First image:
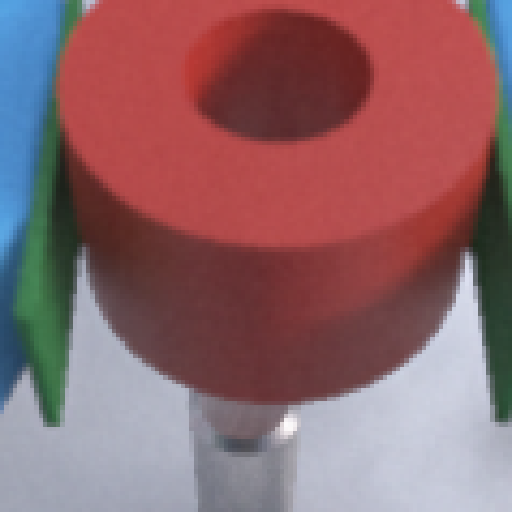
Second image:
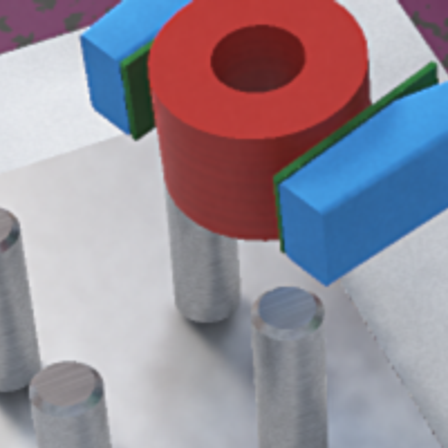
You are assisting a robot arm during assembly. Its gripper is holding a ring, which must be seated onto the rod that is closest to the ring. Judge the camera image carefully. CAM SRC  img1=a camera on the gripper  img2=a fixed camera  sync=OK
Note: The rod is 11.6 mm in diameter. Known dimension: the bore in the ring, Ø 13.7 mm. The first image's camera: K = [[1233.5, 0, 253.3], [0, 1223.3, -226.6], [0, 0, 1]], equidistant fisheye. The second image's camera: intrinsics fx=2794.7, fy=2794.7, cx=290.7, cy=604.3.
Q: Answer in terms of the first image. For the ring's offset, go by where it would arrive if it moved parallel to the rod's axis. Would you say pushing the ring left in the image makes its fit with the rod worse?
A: No

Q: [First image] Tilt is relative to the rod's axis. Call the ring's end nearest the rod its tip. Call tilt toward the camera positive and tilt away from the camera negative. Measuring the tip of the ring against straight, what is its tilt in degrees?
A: +3°

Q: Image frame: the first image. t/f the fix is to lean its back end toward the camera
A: true
